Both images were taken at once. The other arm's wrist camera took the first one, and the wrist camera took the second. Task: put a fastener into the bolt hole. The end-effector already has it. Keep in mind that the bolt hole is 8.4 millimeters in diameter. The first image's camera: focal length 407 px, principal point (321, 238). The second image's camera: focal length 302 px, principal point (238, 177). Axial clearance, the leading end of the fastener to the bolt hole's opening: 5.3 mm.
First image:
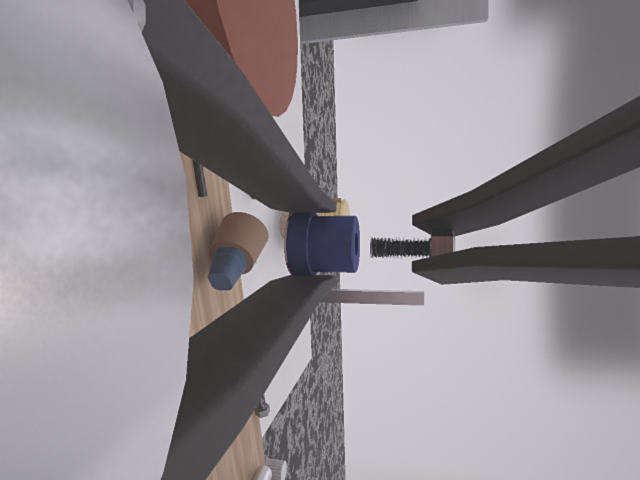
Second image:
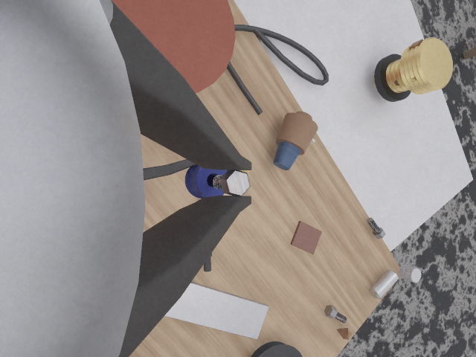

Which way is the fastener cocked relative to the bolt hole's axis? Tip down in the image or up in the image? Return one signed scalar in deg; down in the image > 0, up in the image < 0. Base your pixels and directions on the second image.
-0.3

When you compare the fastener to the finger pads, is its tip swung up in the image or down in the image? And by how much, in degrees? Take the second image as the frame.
up, 0.3°

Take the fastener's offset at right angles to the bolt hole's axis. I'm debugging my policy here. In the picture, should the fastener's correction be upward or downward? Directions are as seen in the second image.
Upward
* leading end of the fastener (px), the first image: (371, 247)
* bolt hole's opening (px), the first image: (356, 244)
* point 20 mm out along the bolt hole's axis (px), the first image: (412, 244)
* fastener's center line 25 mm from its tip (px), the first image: (442, 248)
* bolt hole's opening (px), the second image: (213, 180)
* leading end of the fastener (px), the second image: (218, 182)
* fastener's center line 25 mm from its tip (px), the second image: (235, 183)
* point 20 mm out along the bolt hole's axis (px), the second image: (225, 180)
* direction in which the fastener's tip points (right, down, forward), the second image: [-0.39, -0.01, 0.92]
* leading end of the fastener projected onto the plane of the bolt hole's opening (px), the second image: (215, 181)
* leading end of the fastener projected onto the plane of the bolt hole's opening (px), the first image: (356, 247)

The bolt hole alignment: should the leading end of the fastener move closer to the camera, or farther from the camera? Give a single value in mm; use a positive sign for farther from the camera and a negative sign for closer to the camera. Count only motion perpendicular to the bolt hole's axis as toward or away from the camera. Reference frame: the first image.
-1
